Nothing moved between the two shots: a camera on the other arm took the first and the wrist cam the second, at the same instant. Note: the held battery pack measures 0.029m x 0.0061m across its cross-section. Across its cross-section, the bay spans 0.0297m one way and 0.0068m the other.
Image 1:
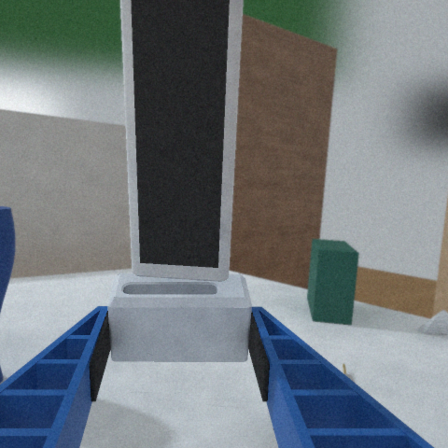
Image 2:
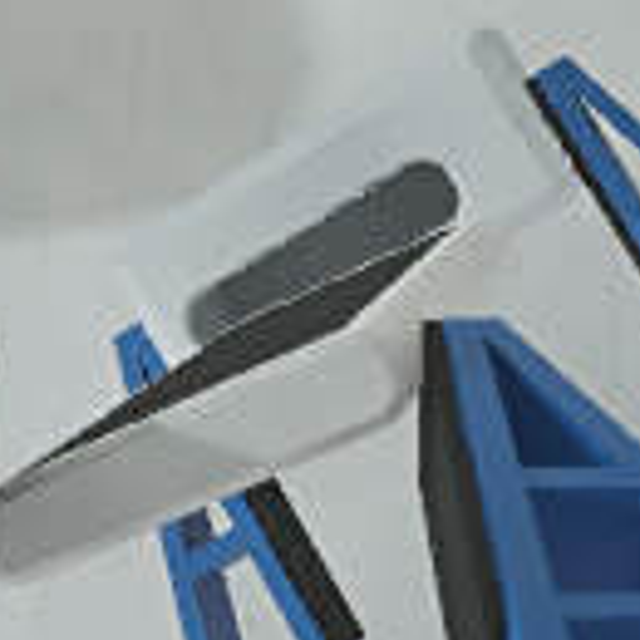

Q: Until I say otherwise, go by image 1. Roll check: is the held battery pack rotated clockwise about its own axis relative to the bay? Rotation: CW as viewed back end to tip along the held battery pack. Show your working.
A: Across its tip, its midline runs from (135, 272) to (225, 278)
Matched to the bay, that would run from (134, 275) to (225, 275)
So it's rolled about 7° clockwise
Answer: yes

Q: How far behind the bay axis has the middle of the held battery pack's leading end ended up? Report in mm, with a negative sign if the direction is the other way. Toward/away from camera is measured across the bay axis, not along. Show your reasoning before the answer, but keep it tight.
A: Tip at (180, 275), bay at (170, 288)
Gap along the axis ≈ 7.3 mm
Pushed straight in, it lands at (180, 296)
Its miss has a component of 8.7 px toward the viewer
Scale that way ≈ 1.64 px/mm
Offset = 8.7 / 1.64 = 5.3 mm
Answer: -5.3

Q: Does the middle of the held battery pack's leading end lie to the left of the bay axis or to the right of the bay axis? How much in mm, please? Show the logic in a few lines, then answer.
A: Tip at (180, 275), bay at (170, 288)
Gap along the axis ≈ 7.3 mm
Pushed straight in, it lands at (180, 296)
Its miss has a component of 9.4 px to the right
Scale that way ≈ 3.22 px/mm
Offset = 9.4 / 3.22 = 2.9 mm
Answer: 2.9 mm right

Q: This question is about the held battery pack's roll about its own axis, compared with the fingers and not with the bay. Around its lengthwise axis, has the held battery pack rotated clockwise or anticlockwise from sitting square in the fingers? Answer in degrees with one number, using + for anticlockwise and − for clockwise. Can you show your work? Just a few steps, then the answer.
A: Across its tip, its midline runs from (135, 272) to (225, 278)
Square in the fingers, that would run from (143, 264) to (220, 287)
So it's rolled about 25° anticlockwise
Answer: 25
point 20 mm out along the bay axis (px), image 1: (170, 229)
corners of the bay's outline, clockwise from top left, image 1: (124, 282), (217, 282), (218, 293), (122, 293)
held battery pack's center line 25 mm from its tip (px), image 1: (180, 196)
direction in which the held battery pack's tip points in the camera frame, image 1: [-0.01, 0.90, 0.44]
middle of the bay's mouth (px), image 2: (322, 260)
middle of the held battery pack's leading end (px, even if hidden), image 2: (367, 298)
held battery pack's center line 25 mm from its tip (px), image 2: (332, 329)
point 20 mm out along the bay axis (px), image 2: (291, 280)
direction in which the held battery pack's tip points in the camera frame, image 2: [0.16, -0.03, 0.99]
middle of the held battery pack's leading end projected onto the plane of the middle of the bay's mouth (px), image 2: (376, 290)

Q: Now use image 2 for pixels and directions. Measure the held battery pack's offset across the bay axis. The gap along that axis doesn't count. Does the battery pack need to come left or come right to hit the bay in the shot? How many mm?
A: Left, 5.3 mm

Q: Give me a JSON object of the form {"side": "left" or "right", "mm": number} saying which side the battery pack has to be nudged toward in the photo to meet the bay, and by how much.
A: {"side": "left", "mm": 5.3}
